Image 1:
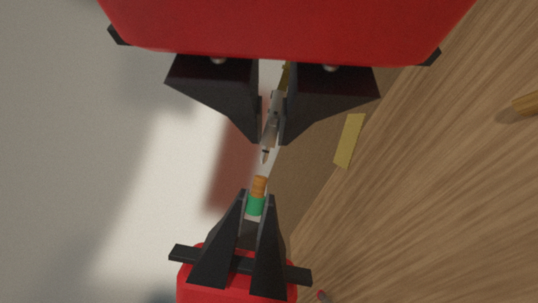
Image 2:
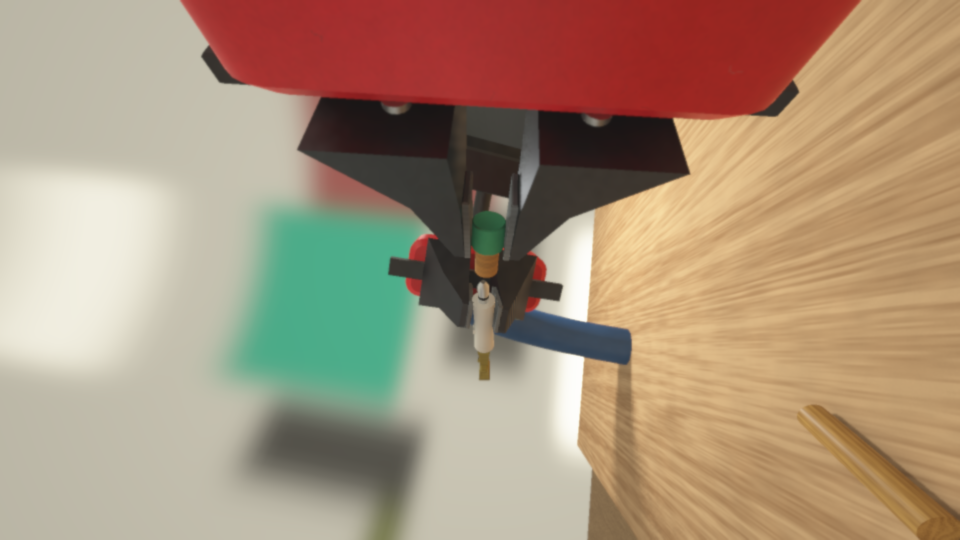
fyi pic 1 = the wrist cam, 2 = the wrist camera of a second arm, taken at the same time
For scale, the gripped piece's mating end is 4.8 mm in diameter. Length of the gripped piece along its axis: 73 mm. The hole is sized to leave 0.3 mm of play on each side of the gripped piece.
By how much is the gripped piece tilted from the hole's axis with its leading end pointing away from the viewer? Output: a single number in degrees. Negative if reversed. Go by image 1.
-1.1
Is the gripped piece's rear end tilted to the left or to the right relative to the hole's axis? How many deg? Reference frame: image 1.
2.9 degrees right
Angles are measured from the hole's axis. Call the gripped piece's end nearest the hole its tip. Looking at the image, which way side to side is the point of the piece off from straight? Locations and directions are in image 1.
Left
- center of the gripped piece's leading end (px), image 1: (262, 163)
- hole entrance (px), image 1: (261, 176)
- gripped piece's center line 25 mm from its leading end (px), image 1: (272, 125)
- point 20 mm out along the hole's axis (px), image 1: (267, 146)
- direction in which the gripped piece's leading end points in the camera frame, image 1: [-0.26, 0.97, 0.05]
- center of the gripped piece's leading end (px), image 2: (483, 282)
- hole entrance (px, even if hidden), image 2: (486, 269)
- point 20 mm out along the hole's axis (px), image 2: (484, 301)
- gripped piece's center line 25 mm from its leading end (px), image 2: (483, 319)
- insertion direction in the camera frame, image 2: [0.04, -0.71, -0.71]
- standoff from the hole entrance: 8.6 mm
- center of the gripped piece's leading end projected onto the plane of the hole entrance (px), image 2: (484, 267)
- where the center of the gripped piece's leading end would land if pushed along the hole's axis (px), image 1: (259, 177)
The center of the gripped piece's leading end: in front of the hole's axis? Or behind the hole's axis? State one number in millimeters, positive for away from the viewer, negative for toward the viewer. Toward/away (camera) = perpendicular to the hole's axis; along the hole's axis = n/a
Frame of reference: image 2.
1.1
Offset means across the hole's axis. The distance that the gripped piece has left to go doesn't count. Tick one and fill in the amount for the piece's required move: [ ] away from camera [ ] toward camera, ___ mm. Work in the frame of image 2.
Toward camera, 1.1 mm
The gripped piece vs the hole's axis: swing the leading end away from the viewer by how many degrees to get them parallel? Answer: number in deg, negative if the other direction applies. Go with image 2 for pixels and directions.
-1.1
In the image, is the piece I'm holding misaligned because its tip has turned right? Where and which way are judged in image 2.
No
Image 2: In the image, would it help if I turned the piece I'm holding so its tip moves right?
Yes
